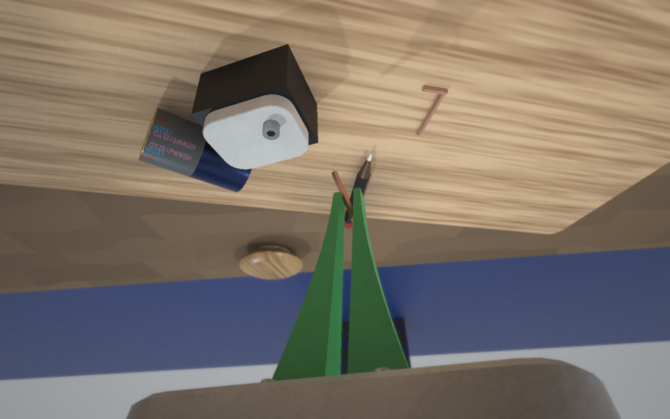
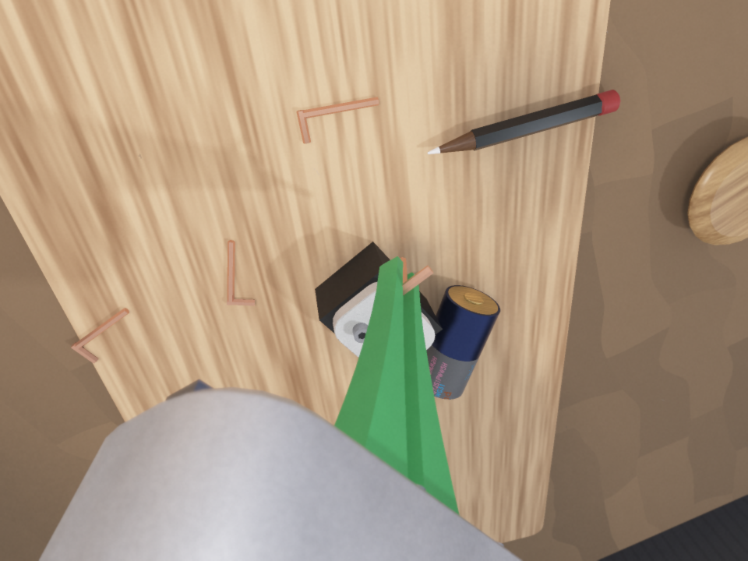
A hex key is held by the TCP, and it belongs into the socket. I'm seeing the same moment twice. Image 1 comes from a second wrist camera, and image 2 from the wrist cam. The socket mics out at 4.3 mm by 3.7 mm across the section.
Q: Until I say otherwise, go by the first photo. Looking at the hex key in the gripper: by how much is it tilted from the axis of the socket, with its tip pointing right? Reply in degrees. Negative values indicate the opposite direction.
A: -14
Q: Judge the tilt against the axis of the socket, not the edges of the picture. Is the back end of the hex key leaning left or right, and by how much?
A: Right, 14°
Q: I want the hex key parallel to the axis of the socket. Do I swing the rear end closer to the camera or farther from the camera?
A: Farther
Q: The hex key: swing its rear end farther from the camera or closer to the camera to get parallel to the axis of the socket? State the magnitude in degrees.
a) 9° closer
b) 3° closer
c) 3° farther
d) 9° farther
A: d
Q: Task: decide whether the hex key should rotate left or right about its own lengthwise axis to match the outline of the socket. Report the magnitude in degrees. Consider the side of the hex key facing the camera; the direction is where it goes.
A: Unclear from this view: probably between 20° left and 11° right. I'd look again from closer, or from another side.
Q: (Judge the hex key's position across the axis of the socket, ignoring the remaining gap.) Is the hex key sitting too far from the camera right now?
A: Yes
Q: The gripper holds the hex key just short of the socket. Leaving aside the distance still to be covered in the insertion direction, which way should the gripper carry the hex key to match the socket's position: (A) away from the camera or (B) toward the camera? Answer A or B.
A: B
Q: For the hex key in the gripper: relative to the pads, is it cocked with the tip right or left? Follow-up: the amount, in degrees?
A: Left, 16°
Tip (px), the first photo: x=334, y=172
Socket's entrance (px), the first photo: x=270, y=134
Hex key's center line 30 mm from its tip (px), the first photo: x=351, y=211
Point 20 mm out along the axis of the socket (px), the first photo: x=268, y=166
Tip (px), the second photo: x=402, y=260
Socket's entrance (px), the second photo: x=362, y=336
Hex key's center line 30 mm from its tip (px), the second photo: x=403, y=283
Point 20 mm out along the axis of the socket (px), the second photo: x=369, y=362
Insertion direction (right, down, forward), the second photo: [-0.18, -0.49, 0.85]
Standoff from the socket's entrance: 0.6 mm
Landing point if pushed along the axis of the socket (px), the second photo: x=402, y=260
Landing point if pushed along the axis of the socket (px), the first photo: x=334, y=171
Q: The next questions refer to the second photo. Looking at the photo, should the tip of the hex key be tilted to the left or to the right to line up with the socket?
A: To the left.
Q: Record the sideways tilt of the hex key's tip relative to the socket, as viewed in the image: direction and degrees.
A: Right, 9°
